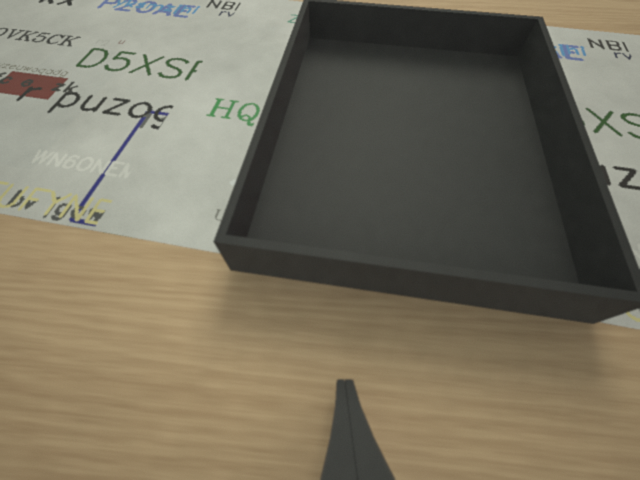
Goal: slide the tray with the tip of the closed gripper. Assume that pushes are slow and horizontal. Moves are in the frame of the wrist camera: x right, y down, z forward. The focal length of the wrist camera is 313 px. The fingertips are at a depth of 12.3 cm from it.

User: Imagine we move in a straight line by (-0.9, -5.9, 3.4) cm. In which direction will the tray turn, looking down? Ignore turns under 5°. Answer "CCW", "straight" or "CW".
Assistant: CW

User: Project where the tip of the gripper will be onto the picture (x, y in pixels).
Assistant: (320, 235)

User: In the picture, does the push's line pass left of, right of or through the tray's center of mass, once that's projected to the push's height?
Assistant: Left of it
